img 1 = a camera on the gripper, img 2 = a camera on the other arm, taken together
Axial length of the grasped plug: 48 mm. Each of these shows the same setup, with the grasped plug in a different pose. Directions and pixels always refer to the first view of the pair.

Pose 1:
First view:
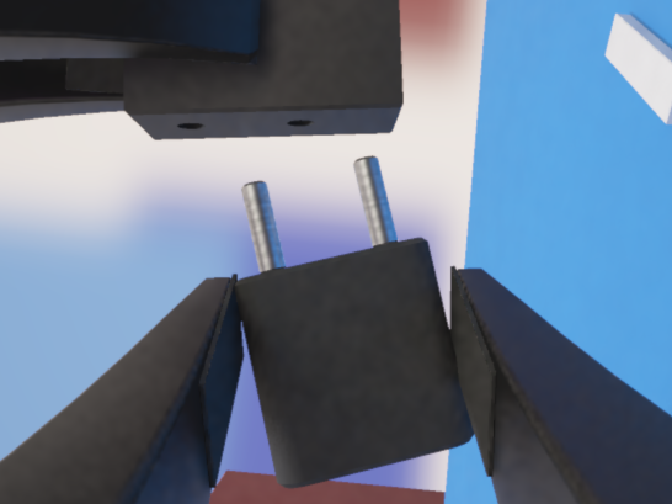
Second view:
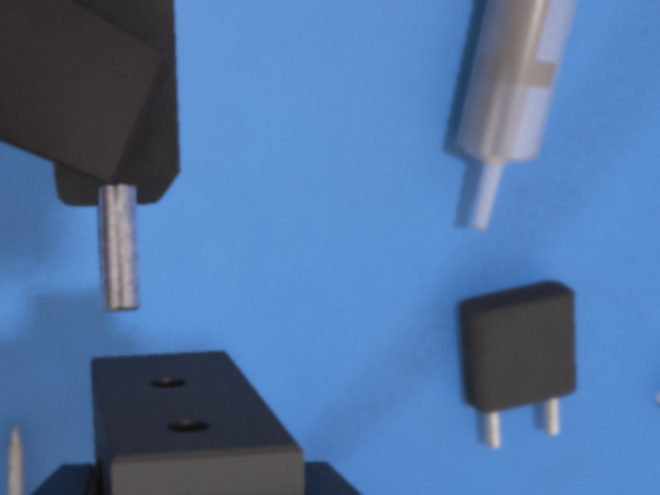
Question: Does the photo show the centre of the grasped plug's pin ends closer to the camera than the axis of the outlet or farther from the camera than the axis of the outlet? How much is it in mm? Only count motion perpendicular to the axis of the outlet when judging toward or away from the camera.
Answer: closer, 6 mm
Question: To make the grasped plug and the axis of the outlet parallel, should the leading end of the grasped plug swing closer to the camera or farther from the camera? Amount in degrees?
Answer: 0°
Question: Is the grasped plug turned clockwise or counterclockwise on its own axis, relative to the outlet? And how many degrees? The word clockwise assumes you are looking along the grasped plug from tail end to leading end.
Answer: clockwise, 2°
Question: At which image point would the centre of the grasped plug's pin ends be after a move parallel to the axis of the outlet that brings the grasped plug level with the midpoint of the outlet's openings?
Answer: (307, 114)
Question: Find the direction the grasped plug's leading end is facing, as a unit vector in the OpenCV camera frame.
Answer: [-0.23, -0.97, 0.09]

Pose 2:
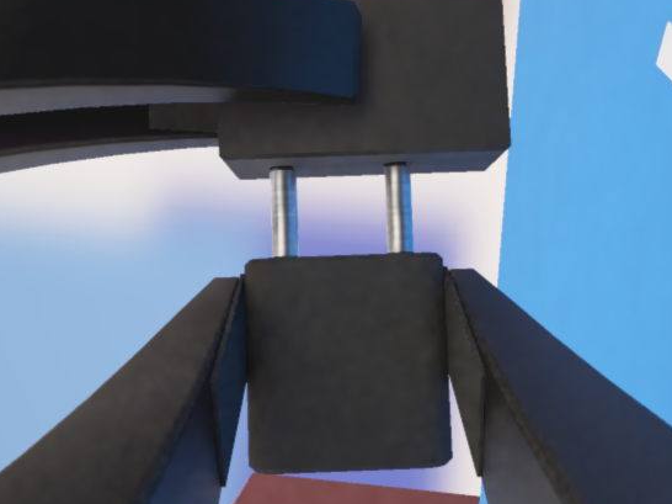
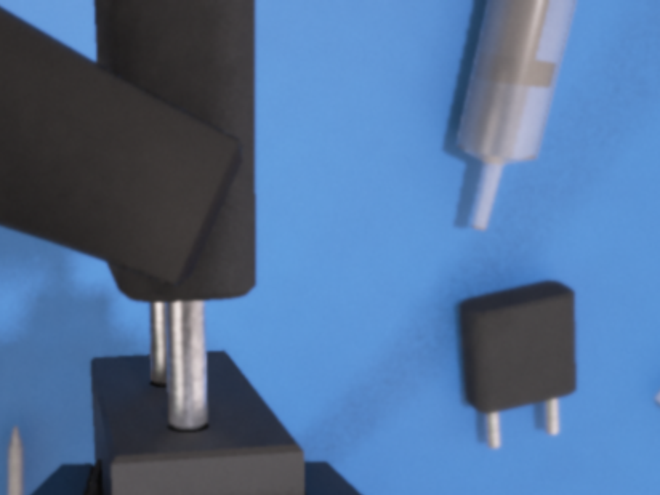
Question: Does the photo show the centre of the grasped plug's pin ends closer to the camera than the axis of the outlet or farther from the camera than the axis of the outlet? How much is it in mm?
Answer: 0 mm
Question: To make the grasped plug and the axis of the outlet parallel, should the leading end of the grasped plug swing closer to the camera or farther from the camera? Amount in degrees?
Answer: 0°
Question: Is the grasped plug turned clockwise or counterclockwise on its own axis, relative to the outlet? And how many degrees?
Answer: 0°
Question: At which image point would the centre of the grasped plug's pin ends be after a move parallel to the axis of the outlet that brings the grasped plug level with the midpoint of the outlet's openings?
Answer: (340, 166)
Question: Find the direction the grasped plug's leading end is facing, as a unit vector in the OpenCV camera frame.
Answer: [-0.04, -0.99, 0.11]

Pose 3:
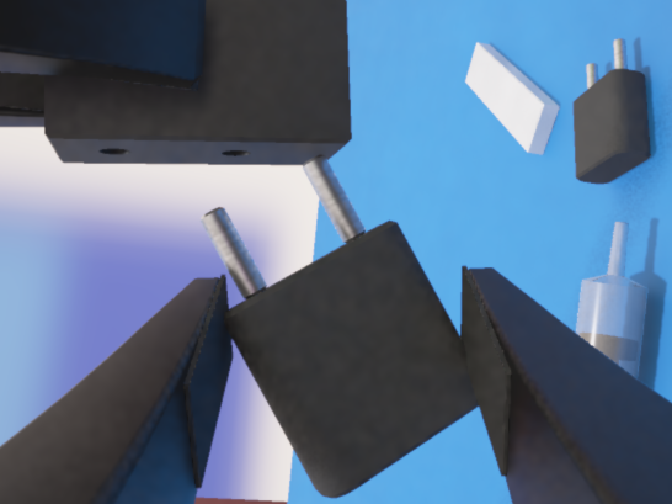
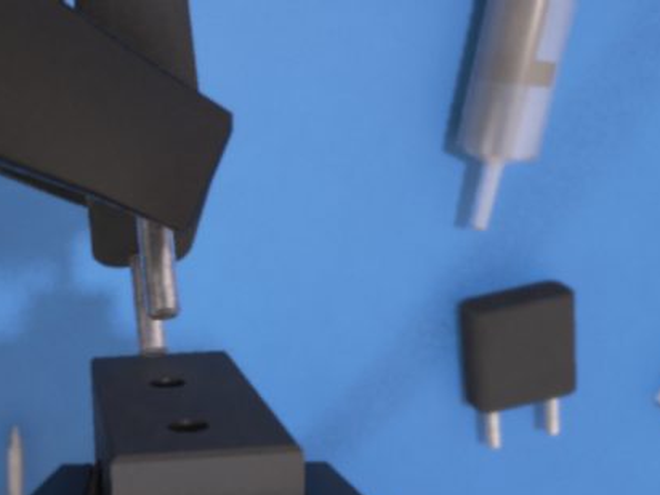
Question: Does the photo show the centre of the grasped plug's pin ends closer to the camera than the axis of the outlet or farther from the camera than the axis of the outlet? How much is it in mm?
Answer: farther, 1 mm
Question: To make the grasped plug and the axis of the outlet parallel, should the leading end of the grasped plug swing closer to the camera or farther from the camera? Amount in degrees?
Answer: farther, 1°
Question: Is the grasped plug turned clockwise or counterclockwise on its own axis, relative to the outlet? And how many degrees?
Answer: 0°
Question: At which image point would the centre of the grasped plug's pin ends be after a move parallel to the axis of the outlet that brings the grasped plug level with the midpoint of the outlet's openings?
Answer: (261, 152)
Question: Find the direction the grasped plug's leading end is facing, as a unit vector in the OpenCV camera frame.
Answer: [-0.48, -0.87, 0.00]
